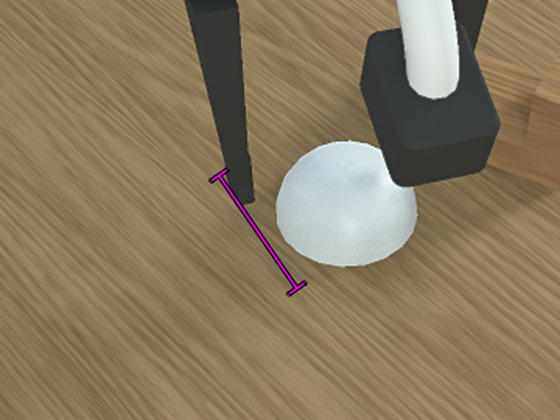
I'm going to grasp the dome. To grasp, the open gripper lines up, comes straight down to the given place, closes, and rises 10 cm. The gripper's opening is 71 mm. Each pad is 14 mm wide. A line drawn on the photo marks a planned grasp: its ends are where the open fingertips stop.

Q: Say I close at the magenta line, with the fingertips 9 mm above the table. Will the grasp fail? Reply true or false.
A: true
